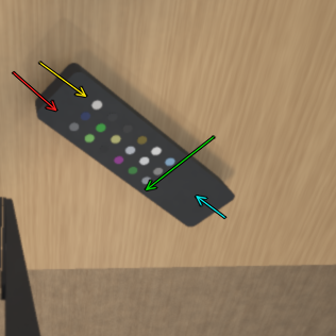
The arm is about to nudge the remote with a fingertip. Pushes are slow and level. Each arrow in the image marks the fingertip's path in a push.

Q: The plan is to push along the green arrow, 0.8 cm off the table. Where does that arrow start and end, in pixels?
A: From (213, 137) to (146, 189)

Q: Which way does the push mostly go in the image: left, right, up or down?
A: left

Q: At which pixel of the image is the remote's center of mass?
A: (136, 150)

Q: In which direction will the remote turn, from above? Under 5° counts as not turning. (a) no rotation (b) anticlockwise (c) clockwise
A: c
